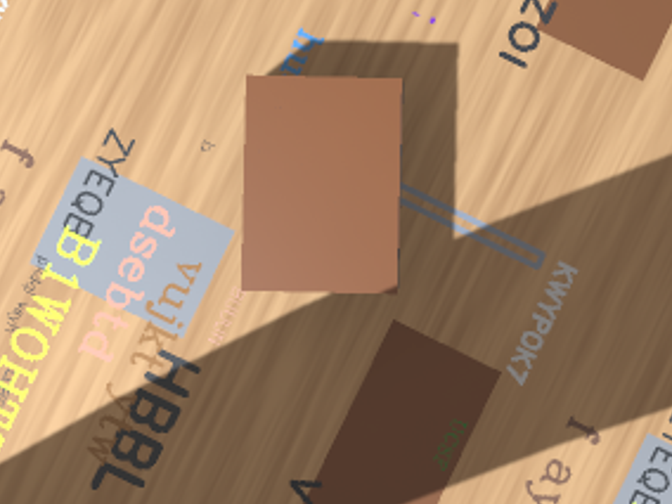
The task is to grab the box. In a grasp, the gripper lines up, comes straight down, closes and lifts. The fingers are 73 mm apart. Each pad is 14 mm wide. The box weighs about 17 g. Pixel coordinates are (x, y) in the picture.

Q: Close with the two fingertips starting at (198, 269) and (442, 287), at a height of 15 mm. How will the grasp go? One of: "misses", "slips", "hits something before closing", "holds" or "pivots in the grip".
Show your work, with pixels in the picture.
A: Way in: clear.
The fingers overlap it by 8 mm from their tips.
Width at the pads: 45 mm
Once gripped, the pads press on it head-on.
Weight: about 17 g
Center of mass: (324, 183), 28 mm horizontally from the middle of where it's gripped
The pads can hold that.
Answer: holds
